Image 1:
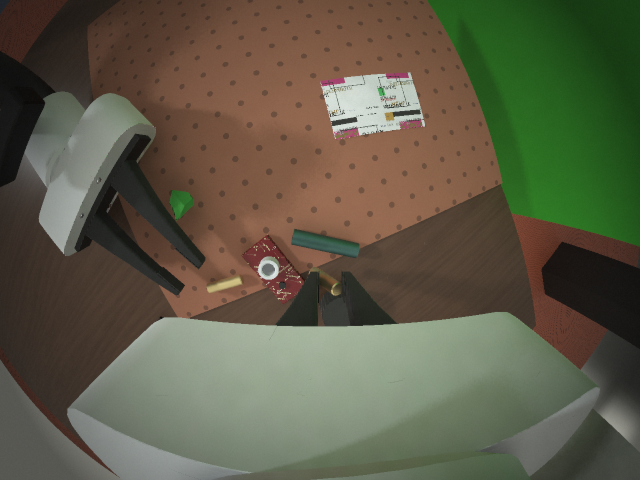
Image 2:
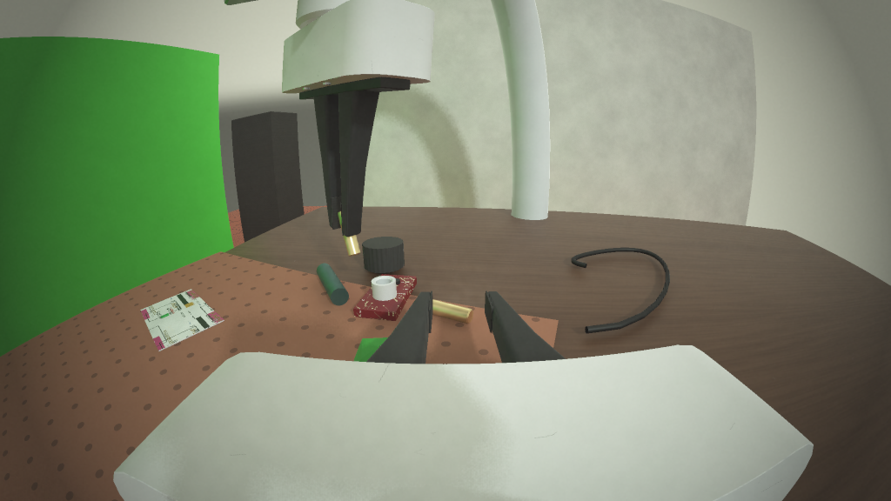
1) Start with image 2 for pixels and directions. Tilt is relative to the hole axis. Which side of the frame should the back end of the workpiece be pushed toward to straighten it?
Right
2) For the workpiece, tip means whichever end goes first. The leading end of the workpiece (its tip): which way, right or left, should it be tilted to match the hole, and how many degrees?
Left, 10.3°
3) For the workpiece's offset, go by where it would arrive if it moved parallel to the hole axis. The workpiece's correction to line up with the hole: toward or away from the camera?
Toward
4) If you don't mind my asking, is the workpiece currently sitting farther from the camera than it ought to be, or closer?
farther
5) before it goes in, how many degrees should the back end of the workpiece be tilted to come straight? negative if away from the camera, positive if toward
+20.4°
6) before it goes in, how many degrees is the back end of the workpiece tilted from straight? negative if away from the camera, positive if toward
-20.4°
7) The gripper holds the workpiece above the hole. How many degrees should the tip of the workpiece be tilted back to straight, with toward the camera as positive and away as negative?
-20.4°
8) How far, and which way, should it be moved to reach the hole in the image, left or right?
18.3 mm right
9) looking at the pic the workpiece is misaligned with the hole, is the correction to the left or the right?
to the right
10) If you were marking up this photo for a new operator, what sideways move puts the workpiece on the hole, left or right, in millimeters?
Right, 18.3 mm
